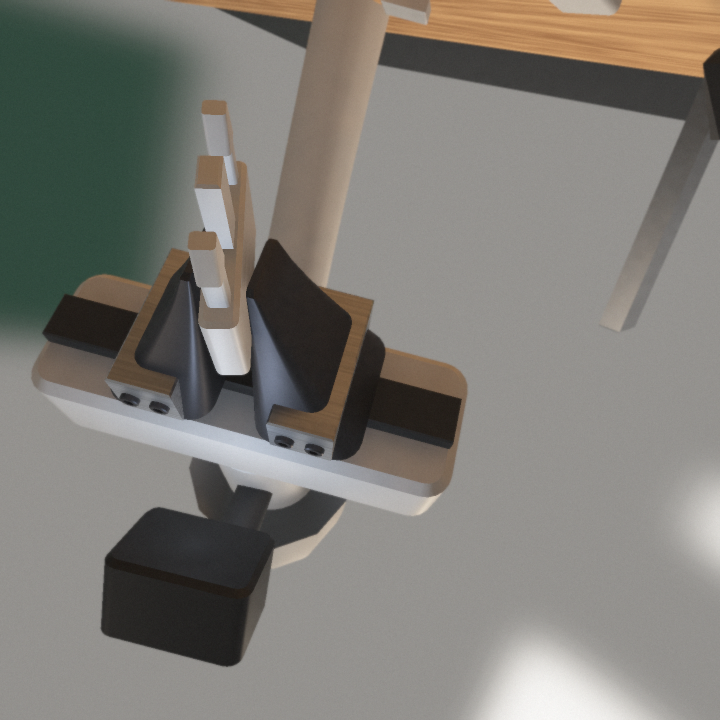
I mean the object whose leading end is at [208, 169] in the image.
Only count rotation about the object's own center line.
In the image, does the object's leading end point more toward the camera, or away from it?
toward
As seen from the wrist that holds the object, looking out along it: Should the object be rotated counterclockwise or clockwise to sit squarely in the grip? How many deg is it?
counterclockwise, 17 deg
